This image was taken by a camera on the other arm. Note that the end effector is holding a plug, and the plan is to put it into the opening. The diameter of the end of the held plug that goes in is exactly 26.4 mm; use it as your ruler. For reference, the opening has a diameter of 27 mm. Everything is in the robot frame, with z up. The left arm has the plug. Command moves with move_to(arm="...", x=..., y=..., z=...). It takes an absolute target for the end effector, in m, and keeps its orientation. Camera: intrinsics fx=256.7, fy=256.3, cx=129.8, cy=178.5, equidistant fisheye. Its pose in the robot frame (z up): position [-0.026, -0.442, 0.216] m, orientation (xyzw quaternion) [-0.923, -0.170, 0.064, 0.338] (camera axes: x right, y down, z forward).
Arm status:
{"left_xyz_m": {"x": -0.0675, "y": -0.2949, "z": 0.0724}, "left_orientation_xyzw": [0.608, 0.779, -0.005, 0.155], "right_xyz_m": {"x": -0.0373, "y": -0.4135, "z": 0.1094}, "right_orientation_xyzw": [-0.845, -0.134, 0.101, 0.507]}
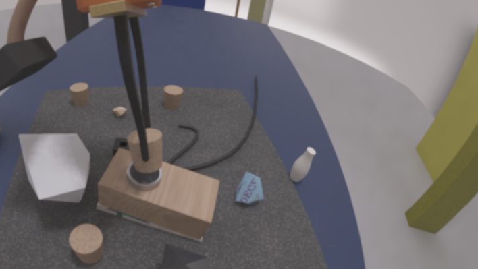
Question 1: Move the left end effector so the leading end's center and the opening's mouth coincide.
move_to(arm="left", x=-0.0711, y=-0.2926, z=0.0611)
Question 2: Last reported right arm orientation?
[-0.845, -0.134, 0.101, 0.507]
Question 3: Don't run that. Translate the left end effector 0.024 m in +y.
move_to(arm="left", x=-0.0675, y=-0.2709, z=0.0724)
